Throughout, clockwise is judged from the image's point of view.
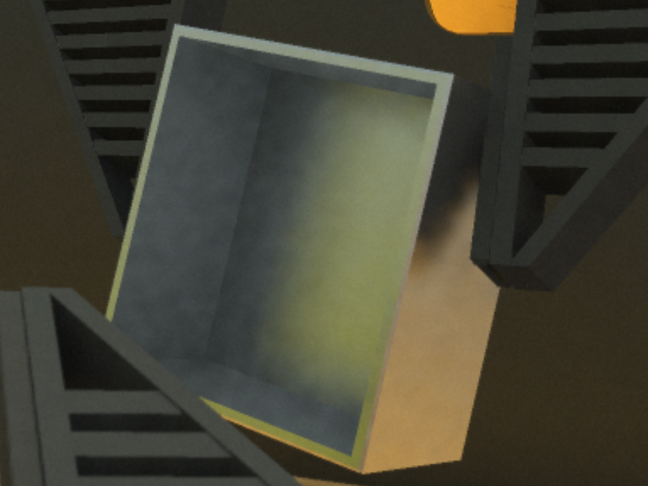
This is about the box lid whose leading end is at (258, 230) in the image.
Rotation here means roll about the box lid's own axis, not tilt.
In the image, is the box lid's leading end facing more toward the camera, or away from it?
Toward

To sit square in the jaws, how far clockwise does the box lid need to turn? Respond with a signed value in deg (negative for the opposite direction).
-11.4

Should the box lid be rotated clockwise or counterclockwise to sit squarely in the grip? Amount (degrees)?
Counterclockwise, 11.4°
